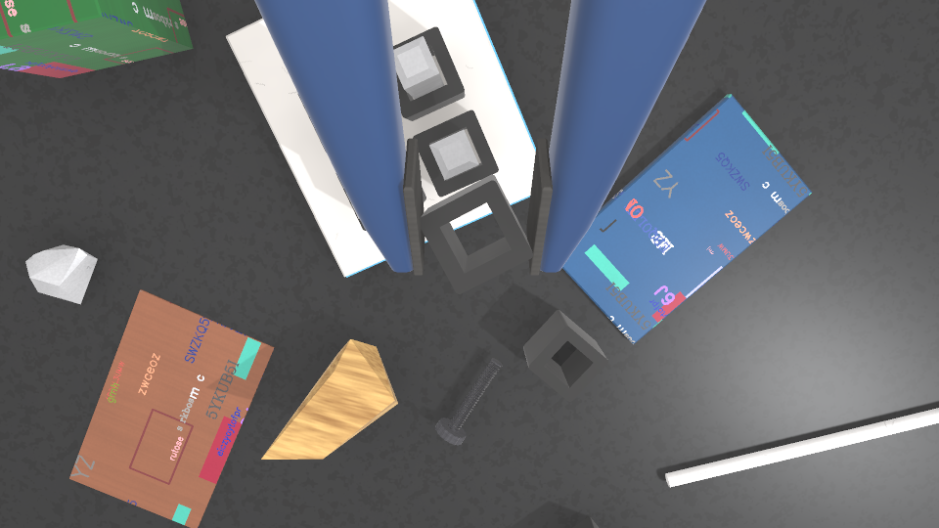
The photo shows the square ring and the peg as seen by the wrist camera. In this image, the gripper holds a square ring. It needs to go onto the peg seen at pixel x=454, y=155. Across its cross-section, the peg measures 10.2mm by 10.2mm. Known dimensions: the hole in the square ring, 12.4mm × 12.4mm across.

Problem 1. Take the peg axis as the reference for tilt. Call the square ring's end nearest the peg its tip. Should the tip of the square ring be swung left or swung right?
It should be swung left.
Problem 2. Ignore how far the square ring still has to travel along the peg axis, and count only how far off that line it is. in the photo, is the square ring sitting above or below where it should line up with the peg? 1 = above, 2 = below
2
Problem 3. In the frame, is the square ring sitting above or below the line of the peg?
Below
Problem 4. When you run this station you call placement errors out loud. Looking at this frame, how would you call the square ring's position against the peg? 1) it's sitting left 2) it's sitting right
2
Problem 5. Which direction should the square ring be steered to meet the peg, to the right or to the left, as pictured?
It should be steered to the left.
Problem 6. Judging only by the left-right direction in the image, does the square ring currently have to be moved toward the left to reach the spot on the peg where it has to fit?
Yes
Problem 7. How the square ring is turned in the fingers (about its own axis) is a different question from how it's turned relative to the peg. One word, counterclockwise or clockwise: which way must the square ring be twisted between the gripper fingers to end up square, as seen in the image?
clockwise
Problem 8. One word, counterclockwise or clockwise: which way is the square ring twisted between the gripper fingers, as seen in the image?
counterclockwise
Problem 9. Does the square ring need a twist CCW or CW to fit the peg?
It needs a 4° twist CW.
